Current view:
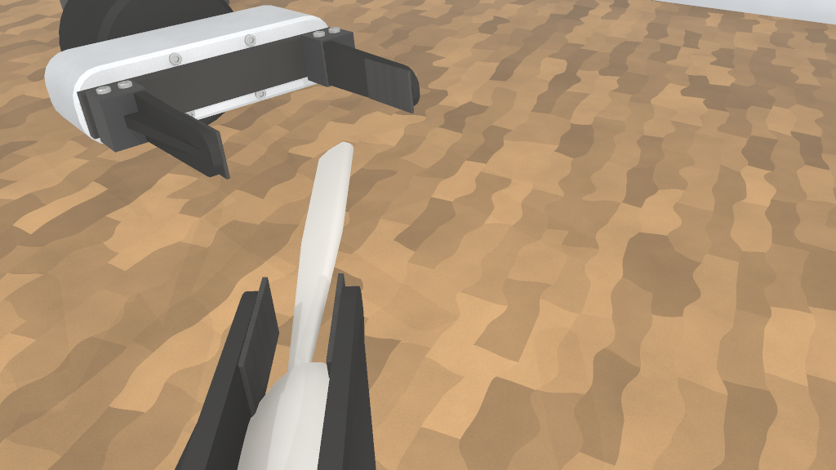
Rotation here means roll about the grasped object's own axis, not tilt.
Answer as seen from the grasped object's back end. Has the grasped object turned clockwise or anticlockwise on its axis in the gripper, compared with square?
anticlockwise
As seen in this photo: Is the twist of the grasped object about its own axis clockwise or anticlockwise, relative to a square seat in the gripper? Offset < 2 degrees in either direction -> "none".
anticlockwise
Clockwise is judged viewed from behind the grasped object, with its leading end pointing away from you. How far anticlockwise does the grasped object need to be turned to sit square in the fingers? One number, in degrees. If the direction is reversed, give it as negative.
-30
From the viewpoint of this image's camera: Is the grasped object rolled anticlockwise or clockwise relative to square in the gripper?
anticlockwise
